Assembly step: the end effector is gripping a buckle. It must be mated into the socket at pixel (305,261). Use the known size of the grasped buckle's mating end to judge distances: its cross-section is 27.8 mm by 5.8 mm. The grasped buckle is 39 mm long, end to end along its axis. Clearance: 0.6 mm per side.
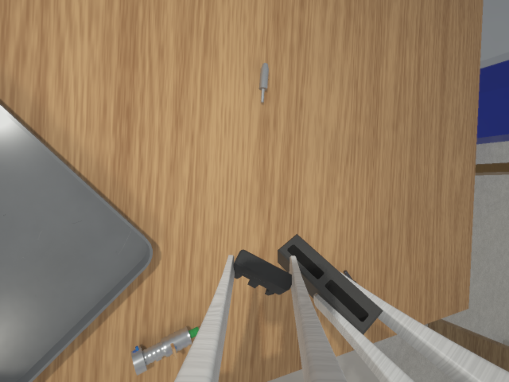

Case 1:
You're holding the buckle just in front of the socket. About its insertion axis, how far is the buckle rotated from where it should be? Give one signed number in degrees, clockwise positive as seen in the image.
-25°
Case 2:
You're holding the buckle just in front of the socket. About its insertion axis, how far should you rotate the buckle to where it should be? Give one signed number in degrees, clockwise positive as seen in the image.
+25°
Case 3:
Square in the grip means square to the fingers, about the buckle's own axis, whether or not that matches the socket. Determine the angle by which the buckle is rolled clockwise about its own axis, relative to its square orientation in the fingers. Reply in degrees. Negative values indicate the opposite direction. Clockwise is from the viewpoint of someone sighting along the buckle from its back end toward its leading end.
24
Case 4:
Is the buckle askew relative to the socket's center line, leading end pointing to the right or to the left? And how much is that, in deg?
left, 14°
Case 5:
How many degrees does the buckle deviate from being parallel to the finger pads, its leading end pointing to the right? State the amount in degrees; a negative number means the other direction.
-11
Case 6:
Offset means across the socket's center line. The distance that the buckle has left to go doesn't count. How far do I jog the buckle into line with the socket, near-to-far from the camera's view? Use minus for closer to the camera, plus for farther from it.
+17.6 mm
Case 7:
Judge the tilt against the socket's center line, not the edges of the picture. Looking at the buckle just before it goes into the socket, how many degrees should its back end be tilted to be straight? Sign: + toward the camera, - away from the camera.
-9°
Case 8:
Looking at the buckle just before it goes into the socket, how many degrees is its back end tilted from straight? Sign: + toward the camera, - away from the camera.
+9°
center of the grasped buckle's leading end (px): (253, 282)
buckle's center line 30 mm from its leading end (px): (261, 272)
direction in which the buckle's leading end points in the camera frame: [-0.17, 0.48, 0.86]
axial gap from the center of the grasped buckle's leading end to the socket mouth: 3.8 mm
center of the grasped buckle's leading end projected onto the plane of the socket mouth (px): (253, 284)
